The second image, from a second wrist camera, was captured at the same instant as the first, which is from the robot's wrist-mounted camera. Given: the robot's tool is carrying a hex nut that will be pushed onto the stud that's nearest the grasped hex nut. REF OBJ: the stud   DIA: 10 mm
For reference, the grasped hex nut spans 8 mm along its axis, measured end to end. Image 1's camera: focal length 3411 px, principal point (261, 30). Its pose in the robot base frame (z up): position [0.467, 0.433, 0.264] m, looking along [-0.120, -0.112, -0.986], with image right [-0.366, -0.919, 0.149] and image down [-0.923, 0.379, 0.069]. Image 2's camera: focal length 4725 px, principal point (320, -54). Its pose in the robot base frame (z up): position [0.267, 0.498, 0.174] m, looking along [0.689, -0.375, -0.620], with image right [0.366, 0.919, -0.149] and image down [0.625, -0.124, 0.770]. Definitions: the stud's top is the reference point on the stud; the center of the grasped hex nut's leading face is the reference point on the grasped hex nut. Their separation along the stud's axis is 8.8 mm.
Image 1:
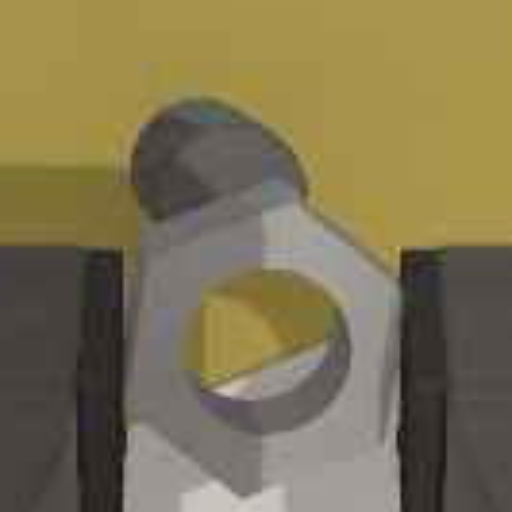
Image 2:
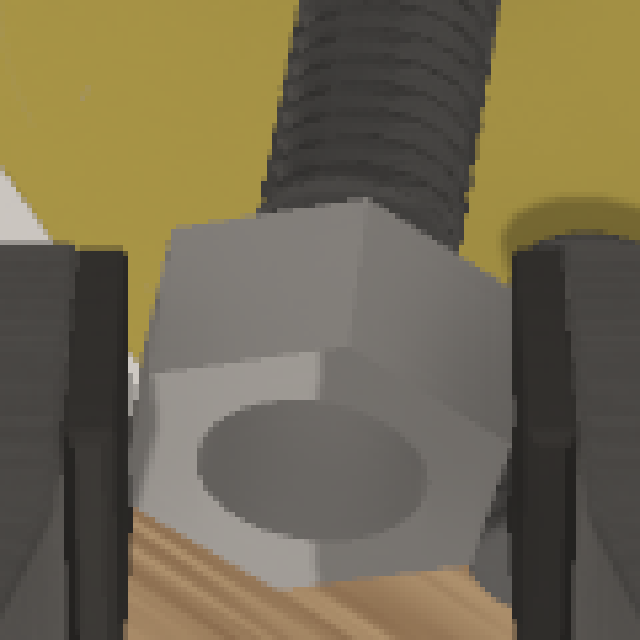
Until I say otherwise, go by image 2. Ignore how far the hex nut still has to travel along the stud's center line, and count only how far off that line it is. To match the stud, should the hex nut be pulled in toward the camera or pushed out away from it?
Pushed out
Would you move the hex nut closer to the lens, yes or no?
No
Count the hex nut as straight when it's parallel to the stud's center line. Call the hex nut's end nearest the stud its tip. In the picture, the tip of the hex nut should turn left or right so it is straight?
right
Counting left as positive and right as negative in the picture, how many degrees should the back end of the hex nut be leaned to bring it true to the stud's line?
2°
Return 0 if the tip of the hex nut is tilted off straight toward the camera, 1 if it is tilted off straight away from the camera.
1
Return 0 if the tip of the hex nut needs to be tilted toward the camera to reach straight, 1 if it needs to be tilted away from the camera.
0
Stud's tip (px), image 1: (235, 197)
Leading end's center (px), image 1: (252, 320)
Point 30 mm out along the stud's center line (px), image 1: (310, 260)
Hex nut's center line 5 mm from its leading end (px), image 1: (261, 338)
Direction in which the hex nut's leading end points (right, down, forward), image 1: [-0.11, -0.14, 0.98]
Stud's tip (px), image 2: (356, 248)
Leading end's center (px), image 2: (332, 320)
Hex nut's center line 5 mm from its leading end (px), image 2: (320, 408)
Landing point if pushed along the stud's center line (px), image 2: (360, 165)
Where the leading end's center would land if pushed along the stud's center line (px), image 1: (233, 299)
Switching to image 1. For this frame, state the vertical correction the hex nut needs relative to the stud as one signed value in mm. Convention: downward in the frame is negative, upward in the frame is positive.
+6.7 mm
